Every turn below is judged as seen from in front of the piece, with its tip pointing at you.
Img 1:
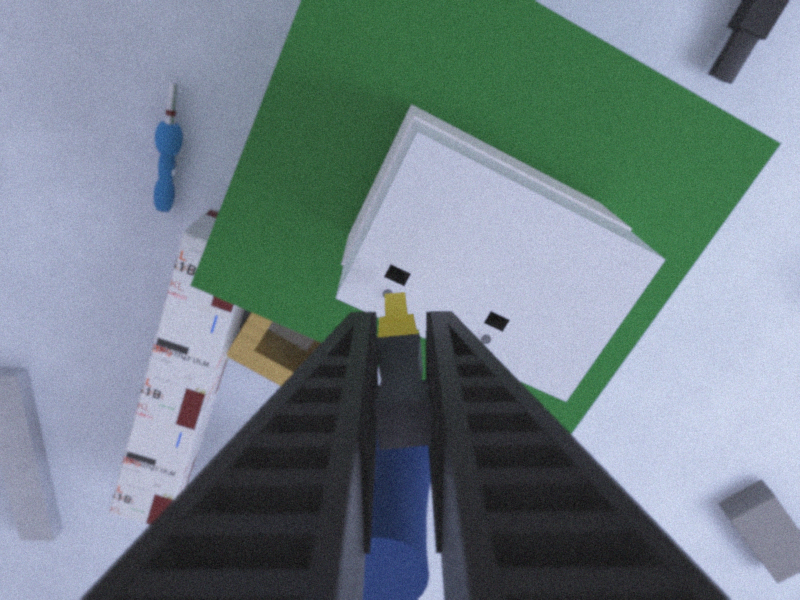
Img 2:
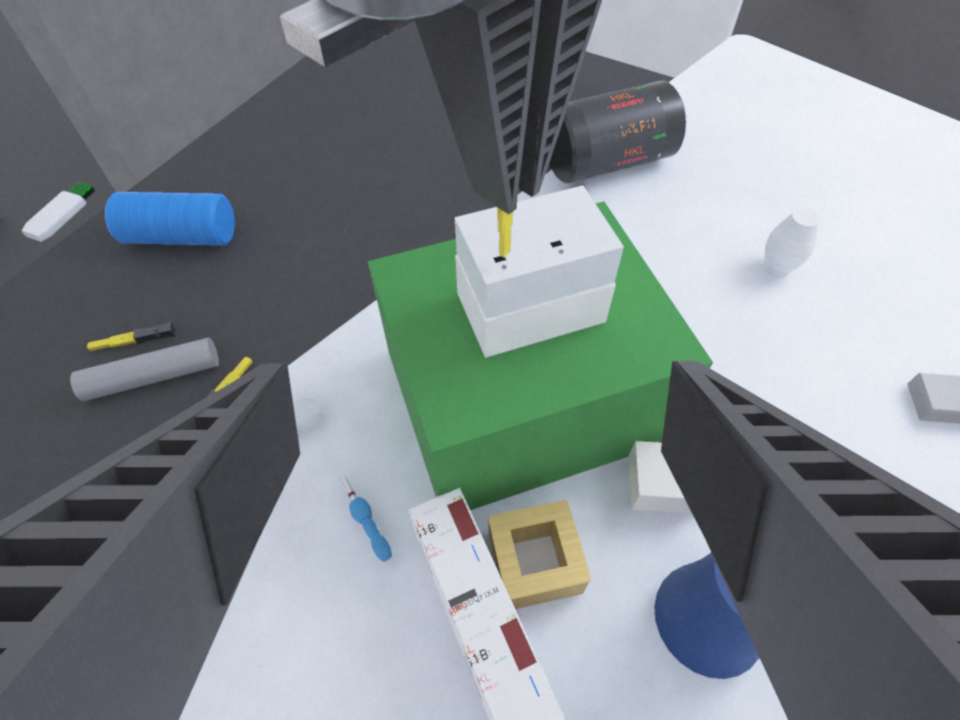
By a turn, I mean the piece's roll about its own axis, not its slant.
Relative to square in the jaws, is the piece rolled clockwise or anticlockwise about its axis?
clockwise
